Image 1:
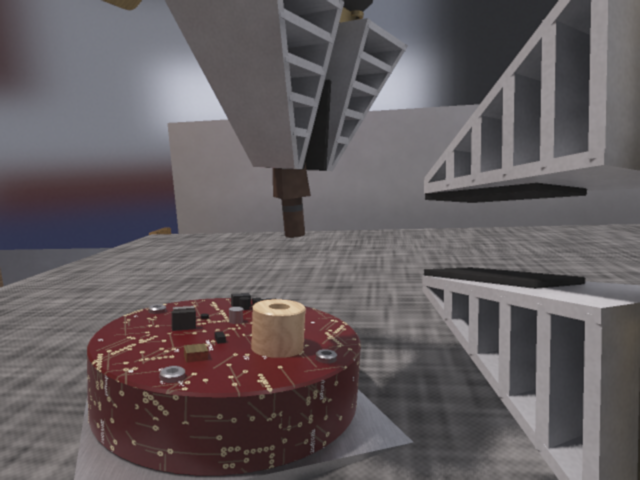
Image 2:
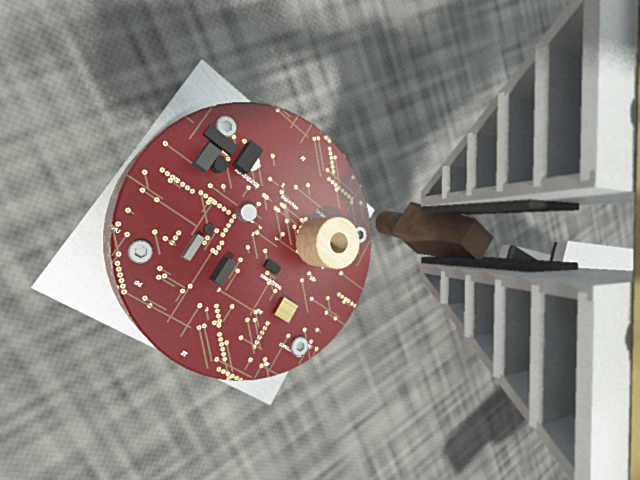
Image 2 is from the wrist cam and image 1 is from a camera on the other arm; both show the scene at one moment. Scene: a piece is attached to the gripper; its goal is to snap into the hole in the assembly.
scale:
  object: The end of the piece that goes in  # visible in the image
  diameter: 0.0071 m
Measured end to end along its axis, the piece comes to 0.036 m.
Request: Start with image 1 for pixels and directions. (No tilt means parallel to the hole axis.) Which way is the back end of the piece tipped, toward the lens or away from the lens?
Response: Toward the lens
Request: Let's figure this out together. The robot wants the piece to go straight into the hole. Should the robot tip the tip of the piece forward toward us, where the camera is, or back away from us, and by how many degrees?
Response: Forward toward us, 4 degrees.
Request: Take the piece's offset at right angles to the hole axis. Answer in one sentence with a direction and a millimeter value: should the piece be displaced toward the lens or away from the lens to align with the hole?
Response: It should be displaced 5.1 mm toward the lens.
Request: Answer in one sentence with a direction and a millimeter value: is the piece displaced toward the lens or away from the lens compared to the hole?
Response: It is displaced 5.1 mm away from the lens.
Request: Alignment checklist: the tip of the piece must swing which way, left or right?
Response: left
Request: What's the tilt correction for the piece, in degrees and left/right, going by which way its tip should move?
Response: 8° left
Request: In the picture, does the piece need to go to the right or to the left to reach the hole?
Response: It needs to go to the left.
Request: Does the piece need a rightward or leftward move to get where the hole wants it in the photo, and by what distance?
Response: Leftward, 4.2 mm
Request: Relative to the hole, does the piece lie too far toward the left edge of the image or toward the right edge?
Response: It lies too far toward the right edge.
